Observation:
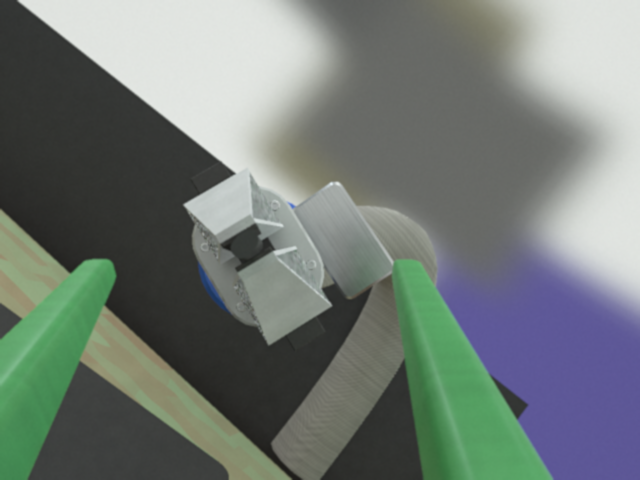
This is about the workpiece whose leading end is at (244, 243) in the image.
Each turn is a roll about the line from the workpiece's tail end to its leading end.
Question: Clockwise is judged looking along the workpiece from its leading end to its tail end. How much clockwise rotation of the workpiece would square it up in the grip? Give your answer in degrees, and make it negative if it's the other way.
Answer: 19
